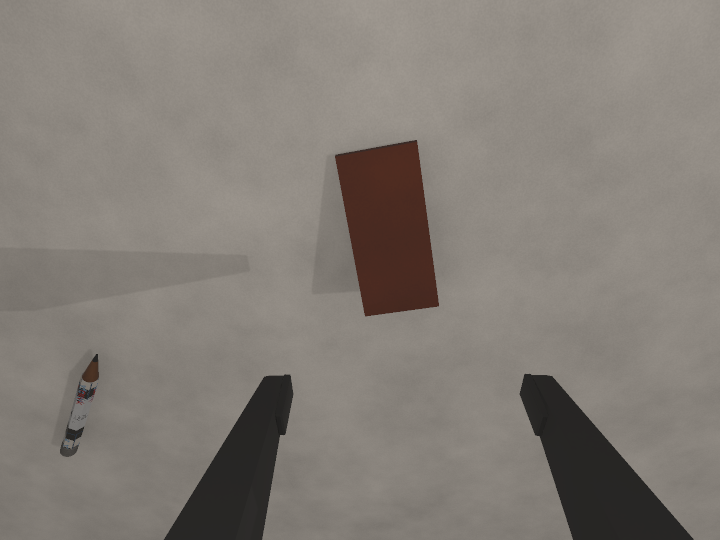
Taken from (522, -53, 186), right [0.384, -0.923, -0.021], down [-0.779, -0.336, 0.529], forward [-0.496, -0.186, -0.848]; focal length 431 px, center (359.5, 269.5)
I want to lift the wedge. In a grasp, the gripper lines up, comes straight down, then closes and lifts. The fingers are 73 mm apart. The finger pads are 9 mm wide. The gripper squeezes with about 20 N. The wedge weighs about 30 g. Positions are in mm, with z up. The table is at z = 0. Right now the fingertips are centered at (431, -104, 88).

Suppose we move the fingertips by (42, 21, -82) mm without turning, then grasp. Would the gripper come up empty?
Yes.

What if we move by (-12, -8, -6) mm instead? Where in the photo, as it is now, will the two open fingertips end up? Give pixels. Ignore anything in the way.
(306, 400) and (516, 400)

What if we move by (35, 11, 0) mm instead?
(294, 290) and (561, 288)
